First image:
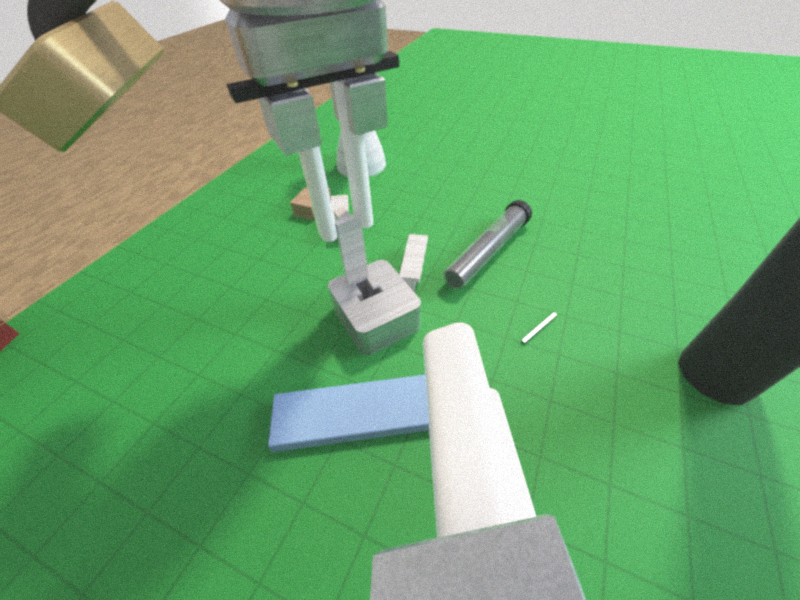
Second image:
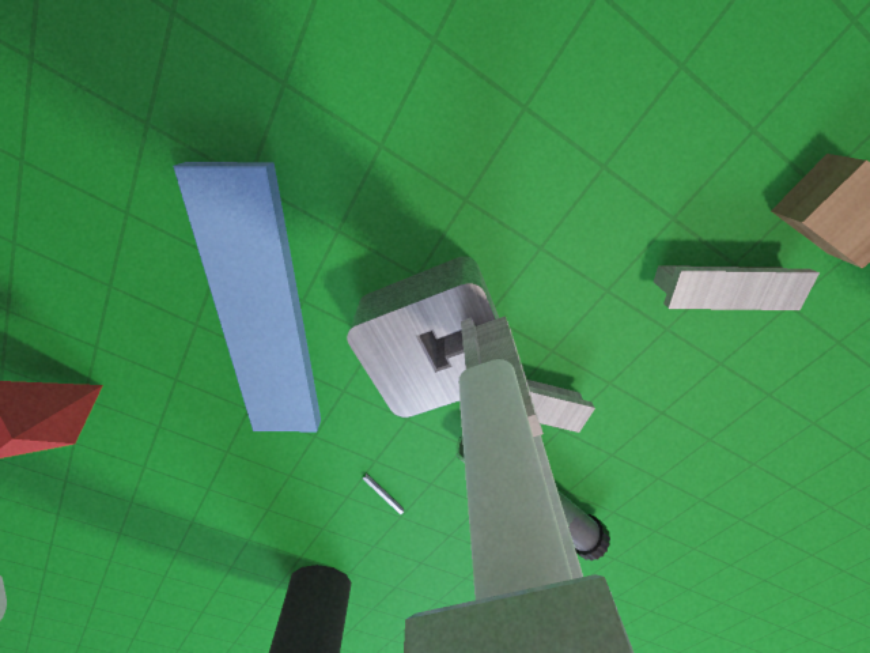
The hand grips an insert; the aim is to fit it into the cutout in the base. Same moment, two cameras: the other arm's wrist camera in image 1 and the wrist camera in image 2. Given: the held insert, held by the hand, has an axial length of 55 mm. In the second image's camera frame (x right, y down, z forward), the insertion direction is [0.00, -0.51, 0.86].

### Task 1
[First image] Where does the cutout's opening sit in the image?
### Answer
(365, 288)
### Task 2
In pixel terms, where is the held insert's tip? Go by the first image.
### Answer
(354, 273)
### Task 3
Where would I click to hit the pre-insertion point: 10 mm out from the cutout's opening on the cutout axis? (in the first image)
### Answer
(364, 278)
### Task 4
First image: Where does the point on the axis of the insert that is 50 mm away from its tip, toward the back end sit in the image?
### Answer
(344, 220)
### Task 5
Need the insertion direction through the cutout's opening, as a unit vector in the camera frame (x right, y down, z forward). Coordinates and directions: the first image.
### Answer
[0.03, 0.67, 0.75]
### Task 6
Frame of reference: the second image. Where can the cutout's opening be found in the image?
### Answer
(448, 346)
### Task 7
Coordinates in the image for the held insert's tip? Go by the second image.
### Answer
(488, 331)
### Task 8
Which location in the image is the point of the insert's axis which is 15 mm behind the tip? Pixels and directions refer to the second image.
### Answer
(492, 352)
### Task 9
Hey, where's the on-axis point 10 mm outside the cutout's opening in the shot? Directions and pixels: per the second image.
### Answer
(448, 360)
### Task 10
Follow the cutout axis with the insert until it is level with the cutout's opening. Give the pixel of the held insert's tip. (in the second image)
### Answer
(487, 329)
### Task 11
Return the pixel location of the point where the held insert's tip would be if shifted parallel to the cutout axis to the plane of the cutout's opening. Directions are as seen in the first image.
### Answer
(354, 274)
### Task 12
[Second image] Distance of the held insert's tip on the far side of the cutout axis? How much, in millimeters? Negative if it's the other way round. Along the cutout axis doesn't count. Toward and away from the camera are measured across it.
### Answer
-5.6
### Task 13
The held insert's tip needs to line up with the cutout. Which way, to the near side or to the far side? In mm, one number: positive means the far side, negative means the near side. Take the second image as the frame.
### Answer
+5.6
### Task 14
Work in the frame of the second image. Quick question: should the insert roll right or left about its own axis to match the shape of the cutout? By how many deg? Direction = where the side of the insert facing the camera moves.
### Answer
0 degrees
